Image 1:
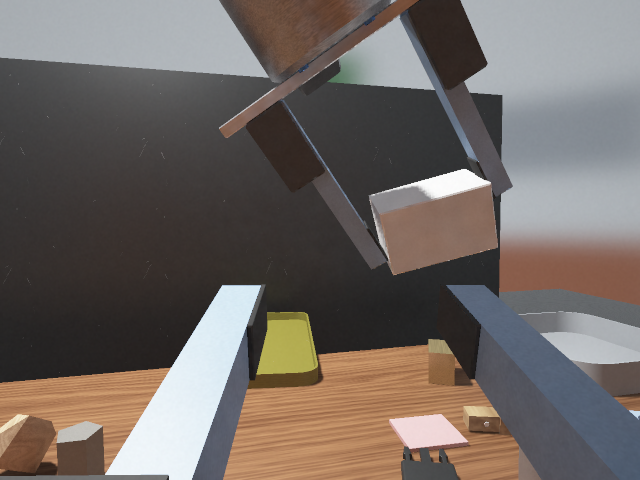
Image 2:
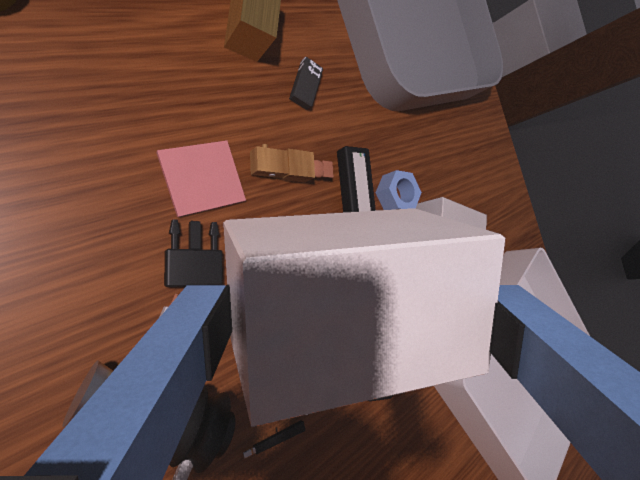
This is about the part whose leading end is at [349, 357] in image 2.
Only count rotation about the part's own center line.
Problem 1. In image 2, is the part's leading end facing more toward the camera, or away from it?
away
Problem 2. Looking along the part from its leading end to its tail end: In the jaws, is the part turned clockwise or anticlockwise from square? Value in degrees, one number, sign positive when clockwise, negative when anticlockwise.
+18
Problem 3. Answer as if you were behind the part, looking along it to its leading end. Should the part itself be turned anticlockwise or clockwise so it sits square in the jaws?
clockwise
